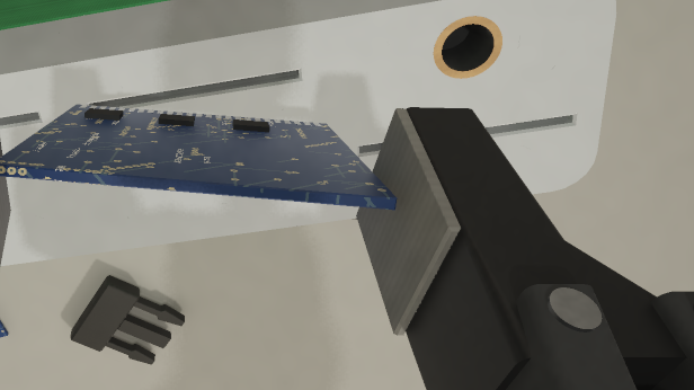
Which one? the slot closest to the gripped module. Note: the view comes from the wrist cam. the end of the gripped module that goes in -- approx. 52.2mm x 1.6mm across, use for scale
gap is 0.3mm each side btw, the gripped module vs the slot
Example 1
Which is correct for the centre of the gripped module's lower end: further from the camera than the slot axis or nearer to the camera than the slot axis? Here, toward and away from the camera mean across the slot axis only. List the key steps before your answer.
Leading end at (199, 117), slot at (192, 92)
Gap along the axis ≈ 26.4 mm
Pushed straight in, it lands at (196, 66)
Its miss has a component of 24.9 px nearer to the camera
Scale that way ≈ 3.7 px/mm
Offset = 24.9 / 3.7 = 6.7 mm
Answer: nearer
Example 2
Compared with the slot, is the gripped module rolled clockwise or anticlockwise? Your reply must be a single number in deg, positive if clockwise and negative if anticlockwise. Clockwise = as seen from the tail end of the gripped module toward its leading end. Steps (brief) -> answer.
Across its leading end, its midline runs from (79, 108) to (322, 127)
Matched to the slot, that would run from (81, 135) to (322, 98)
So it's rolled about 13° clockwise
Answer: 13
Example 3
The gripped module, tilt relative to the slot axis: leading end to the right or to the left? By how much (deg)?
right, 2°
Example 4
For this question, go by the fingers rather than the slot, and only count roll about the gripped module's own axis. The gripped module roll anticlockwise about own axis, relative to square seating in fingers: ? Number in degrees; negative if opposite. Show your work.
Across its leading end, its midline runs from (79, 108) to (322, 127)
Square in the fingers, that would run from (79, 112) to (323, 122)
So it's rolled about 2° clockwise
Answer: -2
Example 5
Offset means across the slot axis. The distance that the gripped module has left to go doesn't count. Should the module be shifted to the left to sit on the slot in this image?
Yes
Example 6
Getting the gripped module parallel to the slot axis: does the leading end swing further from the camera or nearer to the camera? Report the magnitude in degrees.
nearer, 19°
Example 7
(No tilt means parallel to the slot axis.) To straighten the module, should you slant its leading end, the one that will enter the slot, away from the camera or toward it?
toward
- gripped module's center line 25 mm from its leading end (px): (195, 140)
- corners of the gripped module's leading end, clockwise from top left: (79, 104), (323, 123), (322, 130), (79, 111)
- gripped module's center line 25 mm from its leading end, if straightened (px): (203, 183)
